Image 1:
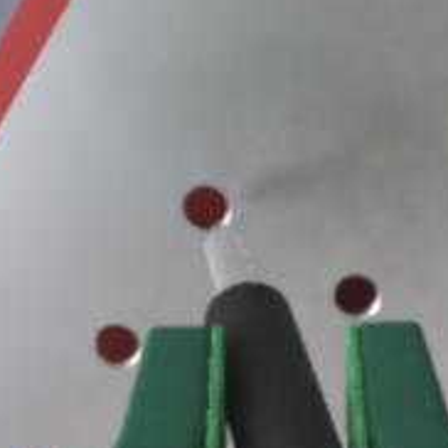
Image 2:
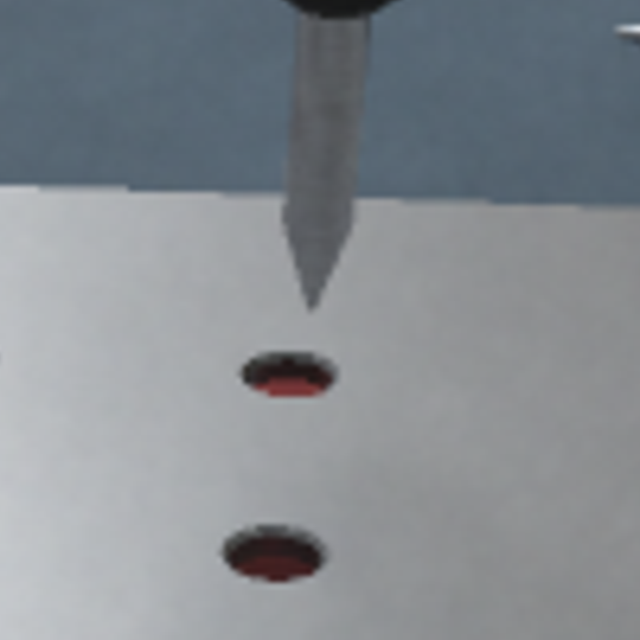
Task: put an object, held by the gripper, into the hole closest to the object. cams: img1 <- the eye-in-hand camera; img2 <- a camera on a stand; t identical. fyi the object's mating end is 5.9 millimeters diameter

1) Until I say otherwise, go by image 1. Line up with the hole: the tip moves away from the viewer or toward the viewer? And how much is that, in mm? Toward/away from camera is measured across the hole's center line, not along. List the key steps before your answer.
Image 1: tip at (217, 223), hole at (205, 209)
Image 2: tip at (311, 306), hole at (290, 374)
Let g be the gap along the axis, d the offset away from image 1's camera, and s the offset to the right in image 1
s ≈ 2.1 mm
In image 1 it looks 1.9 mm out along the axis: 0.35 g + 0.93 d - 0.01 s = 1.9
In image 2 it looks 5.7 mm out along the axis: 0.88 g - 0.2 d - 0.44 s = 5.7
Solving: g = 7.4 mm, d = -0.7 mm
Answer: Away, 0.7 mm
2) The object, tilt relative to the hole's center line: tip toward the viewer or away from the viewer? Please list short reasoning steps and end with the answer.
Tip at (217, 223)
50 mm back along its center line: (268, 385)
If it were straight, that would be at (204, 367)
The difference has a component of 14.3 px away from the viewer
At about 7.05 px/mm, that's 14.3 / 7.05 = 2.0 mm
Its back end leans asin(2.0 / 50) = 2° that way, so its tip points toward the viewer
Answer: Toward
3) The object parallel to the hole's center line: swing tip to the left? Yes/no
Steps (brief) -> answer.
Tip at (217, 223)
50 mm back along its center line: (268, 385)
If it were straight, that would be at (204, 367)
The difference has a component of 66.0 px to the right
At about 7.94 px/mm, that's 66.0 / 7.94 = 8.3 mm
Its back end leans asin(8.3 / 50) = 10° that way, so its tip points to the left
Answer: No
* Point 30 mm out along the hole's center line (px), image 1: (197, 283)
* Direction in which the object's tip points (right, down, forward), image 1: [-0.17, -0.49, 0.86]
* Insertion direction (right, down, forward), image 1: [-0.01, -0.44, 0.90]
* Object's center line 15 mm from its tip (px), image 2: (322, 158)
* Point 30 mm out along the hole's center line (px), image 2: (301, 46)
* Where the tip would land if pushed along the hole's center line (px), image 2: (308, 383)
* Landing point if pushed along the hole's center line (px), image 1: (218, 206)
